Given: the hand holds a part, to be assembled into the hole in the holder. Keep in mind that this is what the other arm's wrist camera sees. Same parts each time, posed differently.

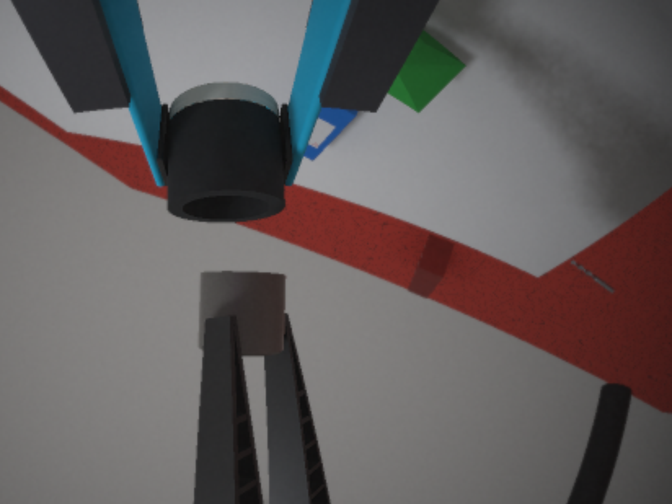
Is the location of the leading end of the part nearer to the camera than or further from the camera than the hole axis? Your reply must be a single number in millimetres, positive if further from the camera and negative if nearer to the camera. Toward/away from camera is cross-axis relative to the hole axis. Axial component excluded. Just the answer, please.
-3.5
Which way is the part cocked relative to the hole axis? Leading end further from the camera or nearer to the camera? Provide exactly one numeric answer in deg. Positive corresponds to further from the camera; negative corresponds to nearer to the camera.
-2
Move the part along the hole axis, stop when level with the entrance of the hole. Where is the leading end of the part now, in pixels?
(241, 205)

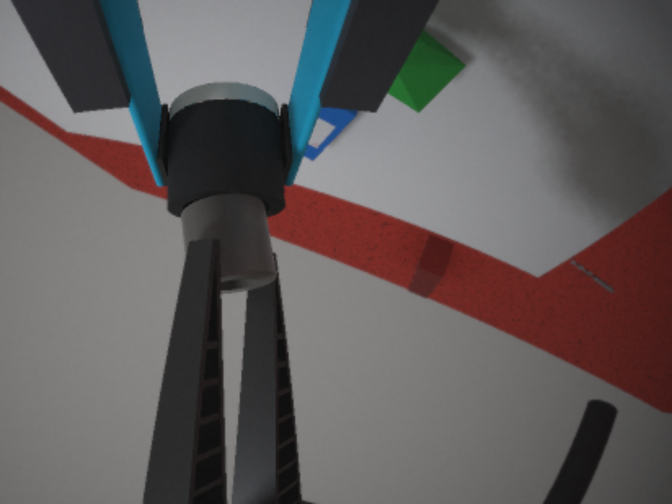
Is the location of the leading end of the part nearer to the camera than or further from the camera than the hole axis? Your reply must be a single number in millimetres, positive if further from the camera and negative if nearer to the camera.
-4.3
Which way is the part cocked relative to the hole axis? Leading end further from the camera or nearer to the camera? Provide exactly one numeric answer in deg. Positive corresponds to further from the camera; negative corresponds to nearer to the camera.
8
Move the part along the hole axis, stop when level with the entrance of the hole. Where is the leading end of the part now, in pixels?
(222, 204)

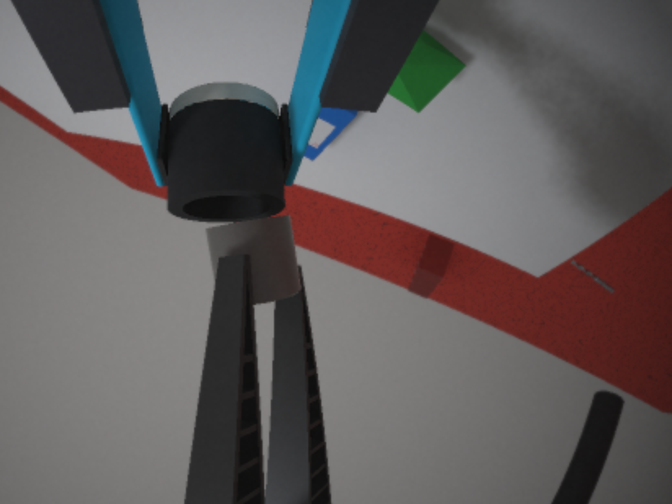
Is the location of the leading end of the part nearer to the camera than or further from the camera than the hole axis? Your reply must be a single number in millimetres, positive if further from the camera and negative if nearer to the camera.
-5.7
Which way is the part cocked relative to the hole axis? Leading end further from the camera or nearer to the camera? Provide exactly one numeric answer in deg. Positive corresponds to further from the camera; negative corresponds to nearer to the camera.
-12
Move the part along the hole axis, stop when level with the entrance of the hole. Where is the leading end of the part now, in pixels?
(247, 203)

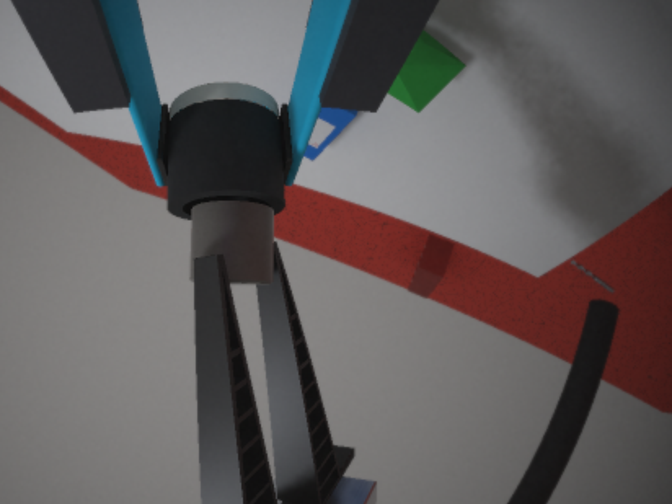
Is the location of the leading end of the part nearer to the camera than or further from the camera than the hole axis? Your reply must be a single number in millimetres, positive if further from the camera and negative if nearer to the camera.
-1.5
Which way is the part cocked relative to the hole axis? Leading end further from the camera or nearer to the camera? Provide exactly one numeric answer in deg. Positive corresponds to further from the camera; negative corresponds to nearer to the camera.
-3
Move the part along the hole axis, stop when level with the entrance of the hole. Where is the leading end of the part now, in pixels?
(232, 207)

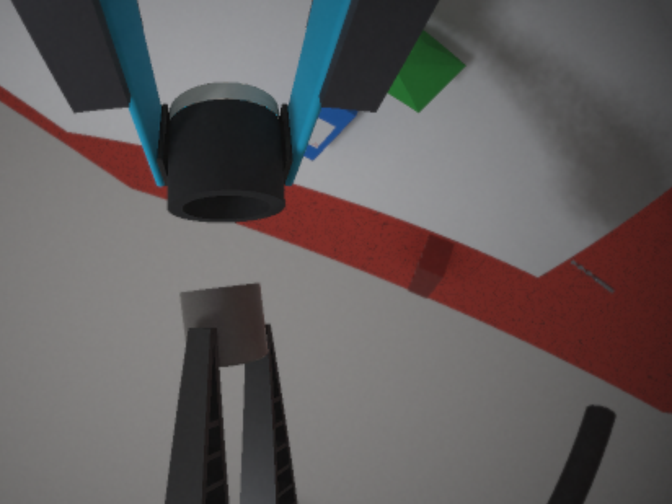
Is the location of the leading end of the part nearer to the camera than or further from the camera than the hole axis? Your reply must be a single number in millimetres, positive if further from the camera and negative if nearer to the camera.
2.2
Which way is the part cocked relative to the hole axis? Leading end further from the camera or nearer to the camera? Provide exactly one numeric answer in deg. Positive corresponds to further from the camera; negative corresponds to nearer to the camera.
-3
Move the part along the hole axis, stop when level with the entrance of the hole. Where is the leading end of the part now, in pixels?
(218, 210)

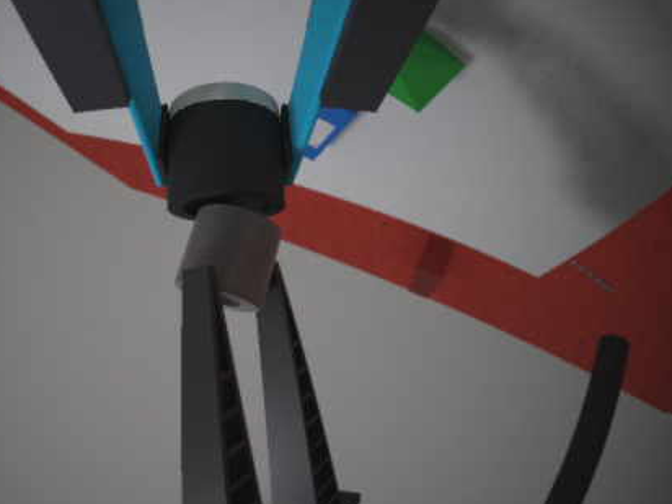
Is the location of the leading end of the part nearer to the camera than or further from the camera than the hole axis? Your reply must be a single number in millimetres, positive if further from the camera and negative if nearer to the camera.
-7.1
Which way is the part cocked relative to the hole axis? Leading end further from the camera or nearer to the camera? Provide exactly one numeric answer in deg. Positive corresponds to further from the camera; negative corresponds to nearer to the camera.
10
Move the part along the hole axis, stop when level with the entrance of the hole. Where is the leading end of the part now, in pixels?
(238, 201)

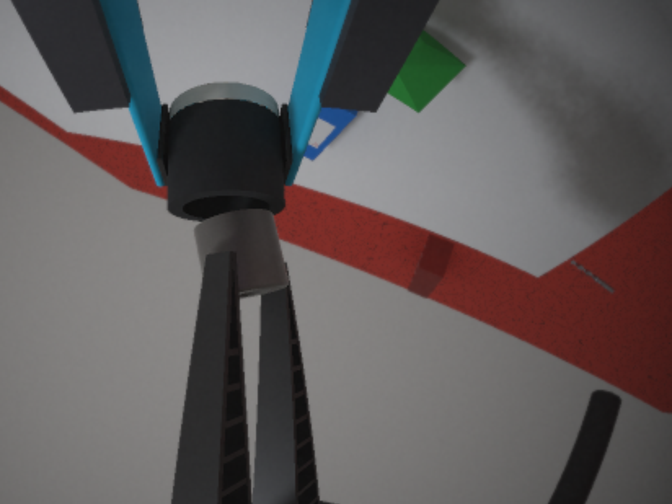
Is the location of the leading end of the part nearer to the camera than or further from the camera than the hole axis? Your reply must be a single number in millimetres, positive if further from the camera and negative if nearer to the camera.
0.1
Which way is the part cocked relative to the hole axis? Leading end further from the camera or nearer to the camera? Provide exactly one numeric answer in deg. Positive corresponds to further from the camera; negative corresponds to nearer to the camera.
3
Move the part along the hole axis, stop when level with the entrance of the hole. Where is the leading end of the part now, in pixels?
(233, 208)

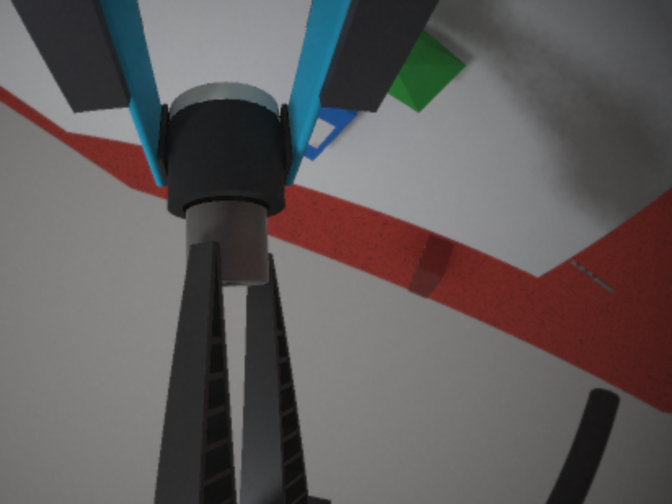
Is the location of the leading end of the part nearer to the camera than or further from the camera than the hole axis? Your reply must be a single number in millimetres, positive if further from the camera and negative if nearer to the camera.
0.0
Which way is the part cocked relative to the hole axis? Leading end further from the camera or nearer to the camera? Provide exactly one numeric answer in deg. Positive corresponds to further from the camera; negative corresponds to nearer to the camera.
0
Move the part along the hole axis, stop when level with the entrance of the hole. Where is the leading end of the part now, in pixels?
(226, 208)
